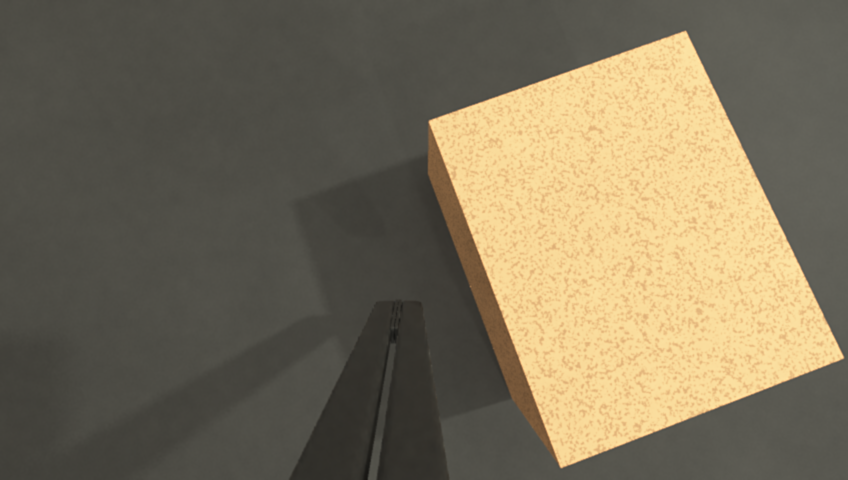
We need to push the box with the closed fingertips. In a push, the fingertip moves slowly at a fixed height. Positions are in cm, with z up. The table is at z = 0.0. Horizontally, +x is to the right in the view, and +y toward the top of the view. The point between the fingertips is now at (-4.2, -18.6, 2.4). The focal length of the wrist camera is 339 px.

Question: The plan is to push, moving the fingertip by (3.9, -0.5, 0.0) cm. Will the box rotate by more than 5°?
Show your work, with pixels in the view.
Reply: The push goes from (399, 306) to (529, 324).
In the view, it goes mostly right.
The center of mass is at (585, 243).
The push's line passes below the center of mass.
Pushing right, below the center of mass, turns it counterclockwise.
Answer: Yes

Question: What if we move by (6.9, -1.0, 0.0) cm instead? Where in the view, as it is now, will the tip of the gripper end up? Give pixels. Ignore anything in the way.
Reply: (631, 341)

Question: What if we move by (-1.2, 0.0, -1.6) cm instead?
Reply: (367, 302)

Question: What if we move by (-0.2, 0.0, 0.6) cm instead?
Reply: (389, 308)

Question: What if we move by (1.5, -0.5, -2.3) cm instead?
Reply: (444, 313)
